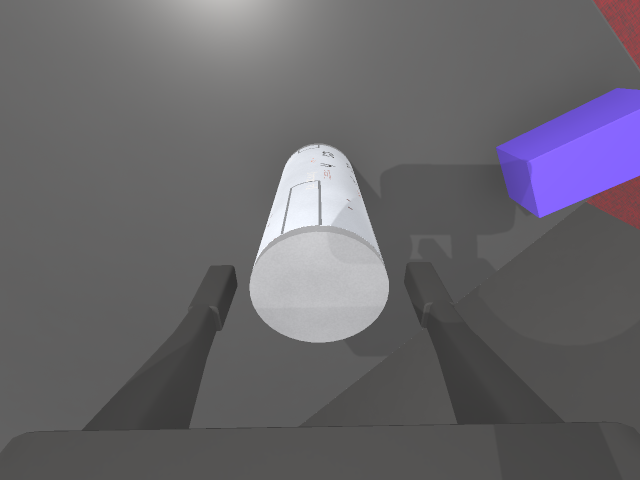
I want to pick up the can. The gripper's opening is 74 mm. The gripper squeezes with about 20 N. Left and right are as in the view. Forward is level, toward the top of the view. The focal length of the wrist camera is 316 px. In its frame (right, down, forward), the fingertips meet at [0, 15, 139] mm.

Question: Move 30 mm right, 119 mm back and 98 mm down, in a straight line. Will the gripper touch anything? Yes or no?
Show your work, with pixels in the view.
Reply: Path of the gripper's tip: [320, 274] to [352, 319]
Height above the table: 116 mm to 17 mm
After 143 mm, the body of the gripper hits the can at [313, 322].
Answer: Yes

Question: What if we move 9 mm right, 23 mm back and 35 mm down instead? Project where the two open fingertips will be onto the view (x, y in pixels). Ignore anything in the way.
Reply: [270, 273] and [400, 271]

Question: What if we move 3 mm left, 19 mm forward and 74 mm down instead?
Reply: [254, 179] and [375, 177]
